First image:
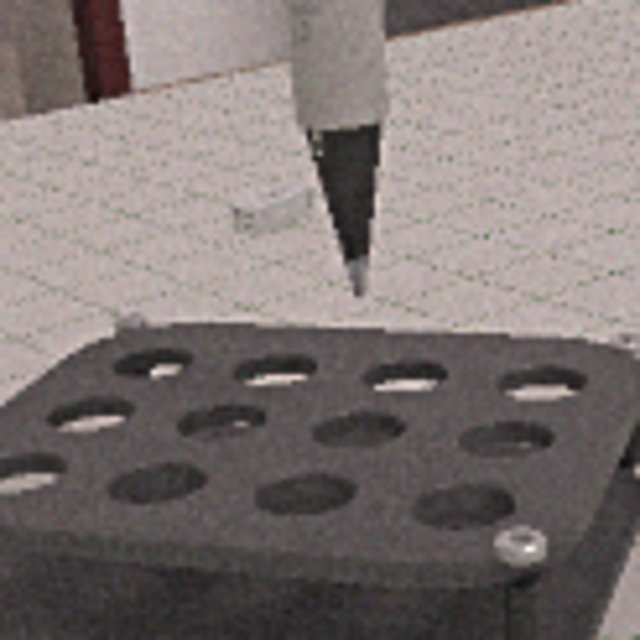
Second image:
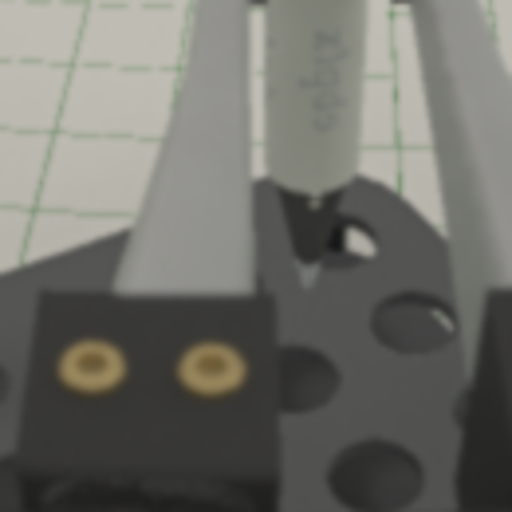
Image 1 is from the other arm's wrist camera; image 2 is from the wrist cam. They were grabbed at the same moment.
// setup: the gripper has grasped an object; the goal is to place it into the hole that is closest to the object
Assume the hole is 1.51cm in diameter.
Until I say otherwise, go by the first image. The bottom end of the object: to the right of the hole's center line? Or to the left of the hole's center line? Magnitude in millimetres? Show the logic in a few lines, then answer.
Lower end at (360, 298), hole at (358, 428)
Gap along the axis ≈ 21.5 mm
Pushed straight in, it lands at (370, 429)
Its miss has a component of 12.0 px right
Scale that way ≈ 6.26 px/mm
Offset = 12.0 / 6.26 = 1.9 mm
So: Right, 1.9 mm
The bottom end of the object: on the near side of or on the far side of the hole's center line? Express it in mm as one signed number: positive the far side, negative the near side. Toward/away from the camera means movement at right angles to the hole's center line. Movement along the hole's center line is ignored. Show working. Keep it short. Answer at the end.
The first image: lower end at (360, 298), hole at (358, 428)
The second image: lower end at (307, 285), hole at (293, 377)
Let g be the gap along the axis, d the offset away from the first image's camera, and s the offset to the right in the first image
s ≈ 1.9 mm
In the first image it looks 19.6 mm out along the axis: 0.92 g + 0.38 d = 19.6
In the second image it looks 1.7 mm across the axis (right is positive): -0.81 d + 0.58 s = 1.7
Solving: g = 21.6 mm, d = -0.7 mm
So: -0.7
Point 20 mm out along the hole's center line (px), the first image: (348, 307)
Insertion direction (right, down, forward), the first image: [0.07, 0.87, 0.49]
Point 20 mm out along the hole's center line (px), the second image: (295, 297)
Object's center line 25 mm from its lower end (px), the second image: (311, 170)
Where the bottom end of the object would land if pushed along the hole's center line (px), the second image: (303, 372)
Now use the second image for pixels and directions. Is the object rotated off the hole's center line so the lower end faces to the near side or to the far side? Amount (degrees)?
Far side, 1 degree
